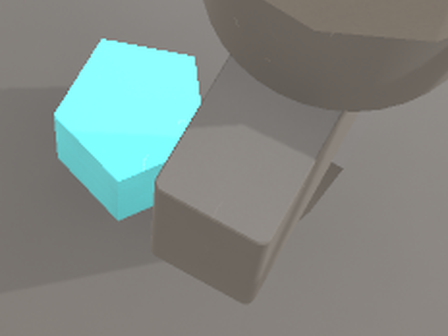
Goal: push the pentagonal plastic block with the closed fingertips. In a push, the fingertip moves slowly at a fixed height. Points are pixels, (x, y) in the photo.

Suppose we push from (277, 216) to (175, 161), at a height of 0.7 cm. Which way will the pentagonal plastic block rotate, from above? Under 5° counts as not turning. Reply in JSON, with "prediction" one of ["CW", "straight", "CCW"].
{"prediction": "straight"}
